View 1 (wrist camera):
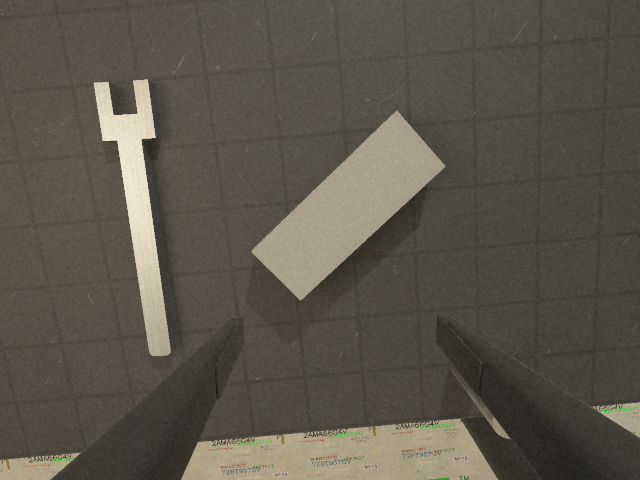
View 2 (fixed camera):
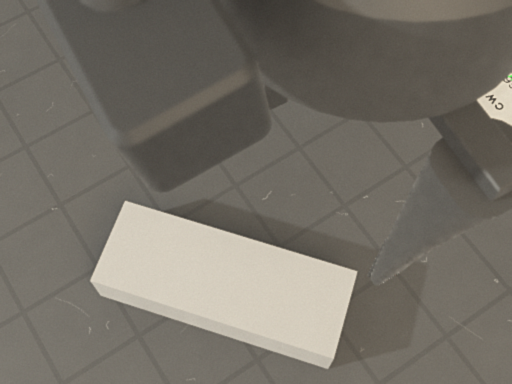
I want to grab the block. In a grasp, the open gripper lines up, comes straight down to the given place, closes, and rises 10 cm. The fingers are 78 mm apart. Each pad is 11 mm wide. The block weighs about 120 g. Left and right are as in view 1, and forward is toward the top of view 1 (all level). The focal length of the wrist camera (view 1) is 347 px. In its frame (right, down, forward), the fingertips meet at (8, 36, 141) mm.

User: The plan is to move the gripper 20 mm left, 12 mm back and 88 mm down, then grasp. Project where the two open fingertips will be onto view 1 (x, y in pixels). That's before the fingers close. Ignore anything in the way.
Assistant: (240, 291) and (359, 290)

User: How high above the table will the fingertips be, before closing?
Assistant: 17 mm

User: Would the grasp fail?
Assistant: Yes
